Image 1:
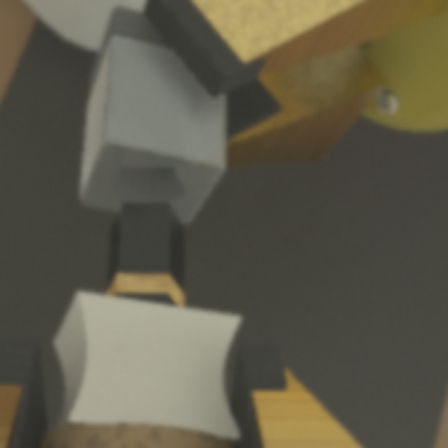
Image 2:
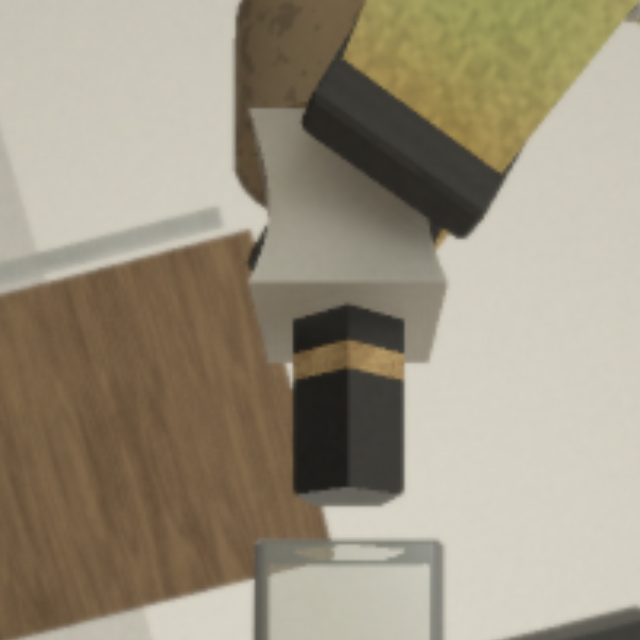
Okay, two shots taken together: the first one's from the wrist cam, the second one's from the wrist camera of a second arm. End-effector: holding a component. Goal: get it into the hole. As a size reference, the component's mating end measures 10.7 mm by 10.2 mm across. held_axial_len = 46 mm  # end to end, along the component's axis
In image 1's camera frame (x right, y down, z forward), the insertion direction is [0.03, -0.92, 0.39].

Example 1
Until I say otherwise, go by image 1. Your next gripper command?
It's lined up and straight, so guide it straight in.
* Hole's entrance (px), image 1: (149, 187)
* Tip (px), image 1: (147, 219)
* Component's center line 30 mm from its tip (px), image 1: (138, 427)
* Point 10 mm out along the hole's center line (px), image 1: (146, 248)
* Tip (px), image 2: (348, 498)
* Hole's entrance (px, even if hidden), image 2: (349, 553)
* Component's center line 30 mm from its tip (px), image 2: (348, 196)
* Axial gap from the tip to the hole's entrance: 5.4 mm
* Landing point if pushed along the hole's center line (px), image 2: (348, 553)
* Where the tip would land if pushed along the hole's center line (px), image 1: (149, 187)

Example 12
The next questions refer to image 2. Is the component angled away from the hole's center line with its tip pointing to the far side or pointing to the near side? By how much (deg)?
Far side, 0.2 degrees

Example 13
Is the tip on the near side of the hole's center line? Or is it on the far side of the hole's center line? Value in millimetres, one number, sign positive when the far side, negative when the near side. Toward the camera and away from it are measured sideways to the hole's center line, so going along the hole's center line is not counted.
0.0
